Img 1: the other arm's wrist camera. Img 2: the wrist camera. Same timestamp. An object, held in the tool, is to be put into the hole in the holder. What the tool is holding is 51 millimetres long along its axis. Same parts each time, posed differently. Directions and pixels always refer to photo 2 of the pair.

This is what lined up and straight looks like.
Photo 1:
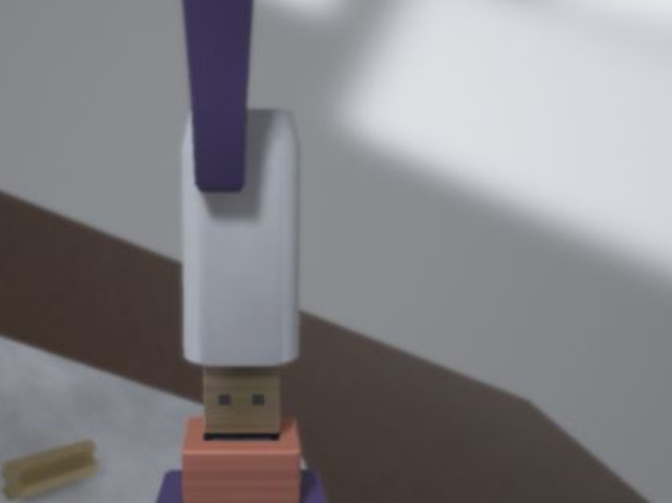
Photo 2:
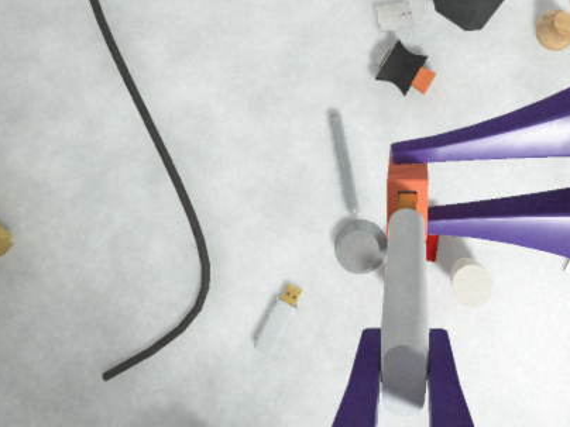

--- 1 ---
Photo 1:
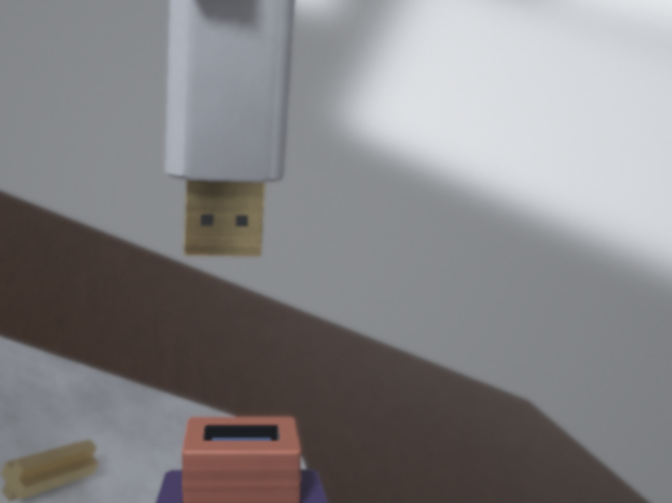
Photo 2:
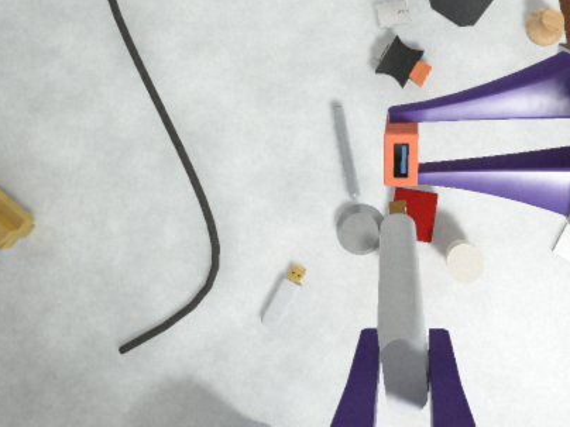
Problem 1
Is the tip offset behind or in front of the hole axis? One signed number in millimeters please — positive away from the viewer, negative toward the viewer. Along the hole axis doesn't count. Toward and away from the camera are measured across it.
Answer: 3.1
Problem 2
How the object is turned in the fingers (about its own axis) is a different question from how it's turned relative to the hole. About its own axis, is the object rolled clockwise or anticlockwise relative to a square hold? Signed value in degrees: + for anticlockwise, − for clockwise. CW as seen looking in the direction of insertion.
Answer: 6
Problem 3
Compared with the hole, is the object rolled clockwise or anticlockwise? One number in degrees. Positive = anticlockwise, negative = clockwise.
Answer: 6
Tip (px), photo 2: (398, 221)

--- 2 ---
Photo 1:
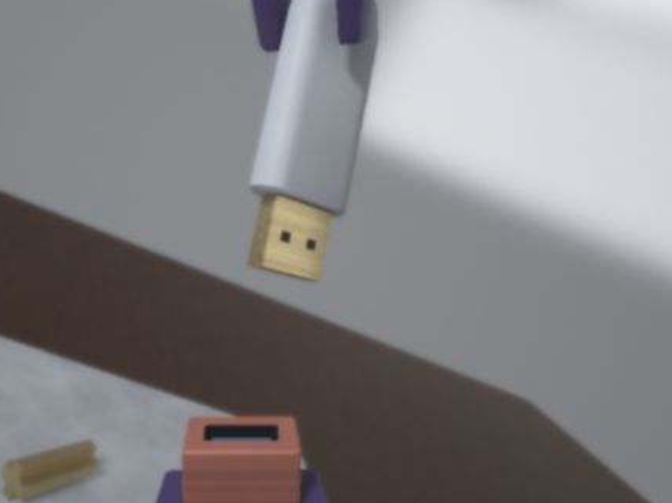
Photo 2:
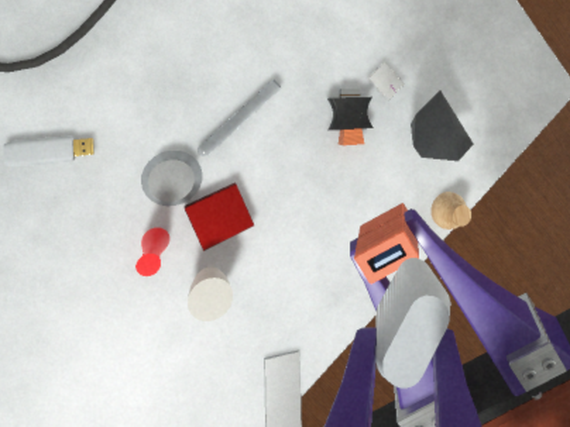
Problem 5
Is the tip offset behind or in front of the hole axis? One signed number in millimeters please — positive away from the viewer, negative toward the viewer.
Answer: -6.0
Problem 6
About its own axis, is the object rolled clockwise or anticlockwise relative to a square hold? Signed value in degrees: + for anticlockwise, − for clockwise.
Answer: -29
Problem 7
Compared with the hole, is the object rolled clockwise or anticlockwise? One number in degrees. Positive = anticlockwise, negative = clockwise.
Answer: 30
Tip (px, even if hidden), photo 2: (401, 285)

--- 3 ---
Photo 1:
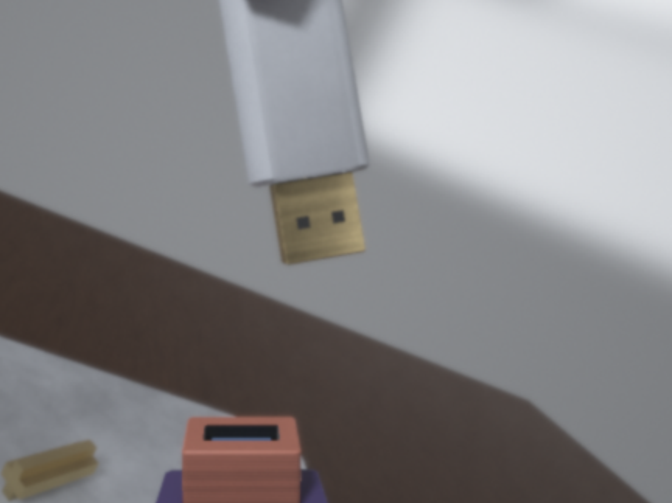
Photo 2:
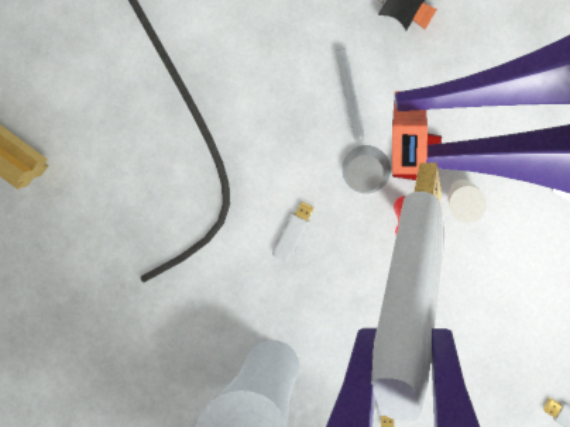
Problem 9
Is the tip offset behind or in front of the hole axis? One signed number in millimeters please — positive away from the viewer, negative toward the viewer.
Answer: -11.9
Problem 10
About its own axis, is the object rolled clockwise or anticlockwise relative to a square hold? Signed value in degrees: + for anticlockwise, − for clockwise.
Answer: 9
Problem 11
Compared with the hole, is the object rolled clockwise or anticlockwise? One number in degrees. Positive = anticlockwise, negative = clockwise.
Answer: 8
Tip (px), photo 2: (430, 179)

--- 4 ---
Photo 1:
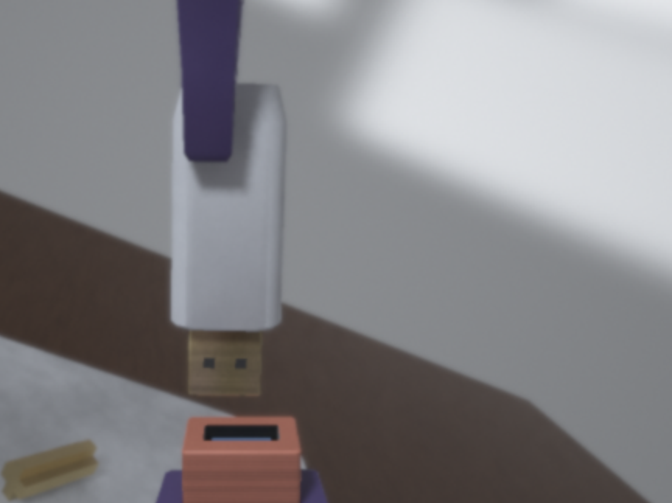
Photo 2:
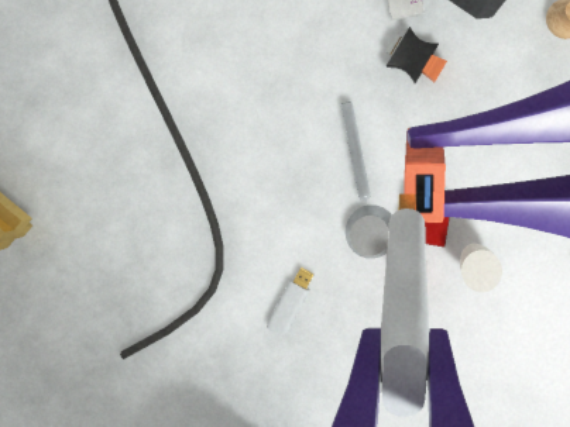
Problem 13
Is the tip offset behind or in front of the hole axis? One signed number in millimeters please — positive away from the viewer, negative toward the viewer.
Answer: 2.8
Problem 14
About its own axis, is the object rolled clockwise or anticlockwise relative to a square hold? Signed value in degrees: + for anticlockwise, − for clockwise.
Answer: 0
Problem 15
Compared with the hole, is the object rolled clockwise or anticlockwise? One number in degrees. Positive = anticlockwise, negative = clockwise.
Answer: 0
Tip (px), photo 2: (407, 213)
